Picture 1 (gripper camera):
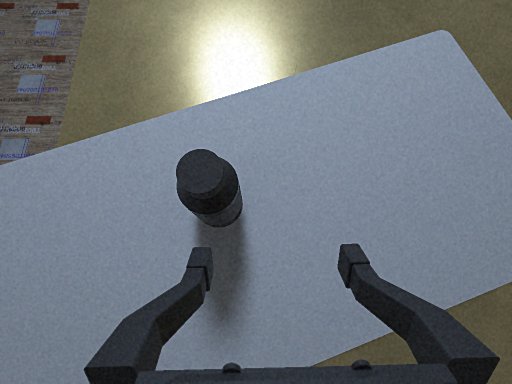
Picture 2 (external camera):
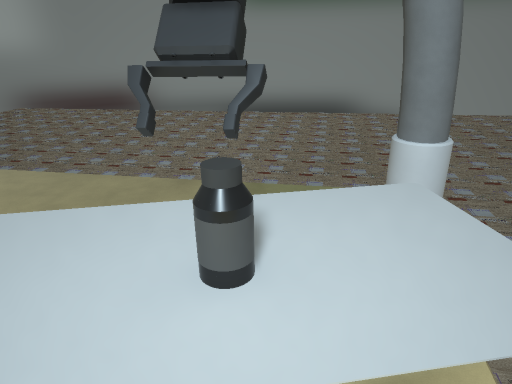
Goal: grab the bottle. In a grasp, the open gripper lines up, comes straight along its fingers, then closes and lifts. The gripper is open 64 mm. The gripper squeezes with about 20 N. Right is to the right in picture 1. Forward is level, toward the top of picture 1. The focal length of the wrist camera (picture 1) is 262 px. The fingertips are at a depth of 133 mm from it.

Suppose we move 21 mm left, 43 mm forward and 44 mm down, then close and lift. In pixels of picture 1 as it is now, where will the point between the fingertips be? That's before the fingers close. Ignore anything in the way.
(240, 198)

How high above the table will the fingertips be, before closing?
51 mm

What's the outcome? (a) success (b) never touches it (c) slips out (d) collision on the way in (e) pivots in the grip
d
